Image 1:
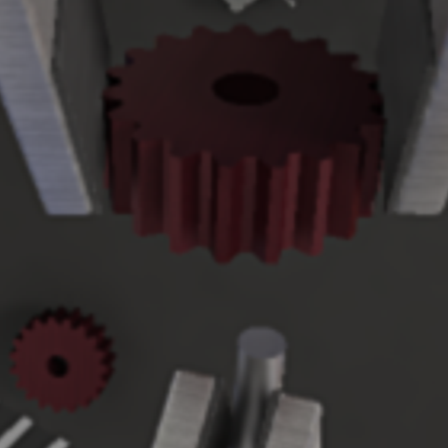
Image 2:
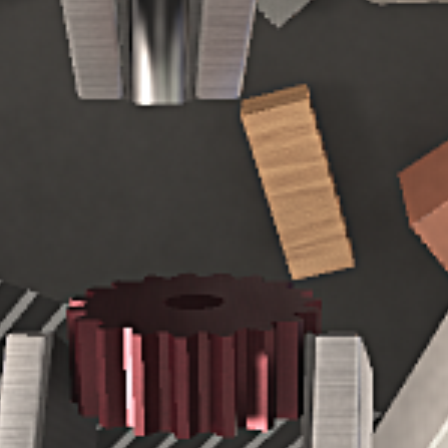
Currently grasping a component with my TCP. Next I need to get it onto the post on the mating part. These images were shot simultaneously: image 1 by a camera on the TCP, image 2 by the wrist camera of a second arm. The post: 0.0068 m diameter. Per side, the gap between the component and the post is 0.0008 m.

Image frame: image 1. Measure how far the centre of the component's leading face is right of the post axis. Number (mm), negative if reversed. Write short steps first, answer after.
Leading end at [241, 179], post at [262, 343]
Gap along the axis ≈ 27.3 mm
Pushed straight on, it lands at [227, 340]
Its miss has a component of 34.9 px left
Scale that way ≈ 7.09 px/mm
Offset = 34.9 / 7.09 = 4.9 mm
So: -4.9
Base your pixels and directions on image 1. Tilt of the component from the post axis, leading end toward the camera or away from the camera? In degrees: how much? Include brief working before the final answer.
Leading end at [241, 179]
10 mm back along its center line: [244, 112]
If it were straight, that would be at [247, 112]
The difference has a component of 0.2 px toward the camera
At about 4.15 px/mm, that's 0.2 / 4.15 = 0.0 mm
Its back end leans asin(0.0 / 10) = 0° that way
So: 0 degrees
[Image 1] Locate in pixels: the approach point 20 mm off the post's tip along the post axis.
[274, 229]
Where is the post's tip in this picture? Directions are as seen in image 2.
[159, 102]
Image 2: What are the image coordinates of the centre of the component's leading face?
[194, 301]
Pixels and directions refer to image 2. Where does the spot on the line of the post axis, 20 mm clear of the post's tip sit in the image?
[159, 248]
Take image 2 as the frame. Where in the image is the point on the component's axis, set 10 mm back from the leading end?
[195, 370]
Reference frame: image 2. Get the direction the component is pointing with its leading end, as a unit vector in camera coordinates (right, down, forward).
[-0.03, -0.99, -0.15]
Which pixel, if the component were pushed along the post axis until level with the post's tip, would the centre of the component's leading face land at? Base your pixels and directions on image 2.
[195, 102]
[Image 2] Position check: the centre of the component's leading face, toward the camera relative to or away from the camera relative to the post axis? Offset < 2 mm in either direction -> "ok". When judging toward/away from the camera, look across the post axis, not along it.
ok
